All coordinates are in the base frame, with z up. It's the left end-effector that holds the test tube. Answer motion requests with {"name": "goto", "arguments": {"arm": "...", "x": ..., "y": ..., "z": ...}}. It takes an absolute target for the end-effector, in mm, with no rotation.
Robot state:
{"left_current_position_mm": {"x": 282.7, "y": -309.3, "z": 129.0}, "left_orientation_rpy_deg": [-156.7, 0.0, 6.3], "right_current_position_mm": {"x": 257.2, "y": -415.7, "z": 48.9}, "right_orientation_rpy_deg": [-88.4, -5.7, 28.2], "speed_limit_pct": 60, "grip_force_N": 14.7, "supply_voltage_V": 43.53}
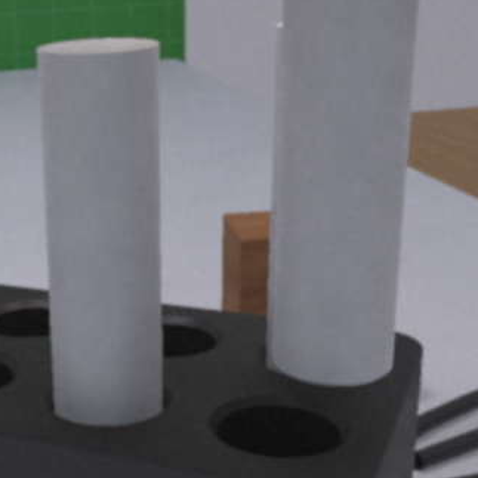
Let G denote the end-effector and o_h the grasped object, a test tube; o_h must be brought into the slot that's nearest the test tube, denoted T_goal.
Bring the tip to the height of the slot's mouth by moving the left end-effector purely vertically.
{"name": "goto", "arguments": {"arm": "left", "x": 282.7, "y": -309.3, "z": 119.6}}
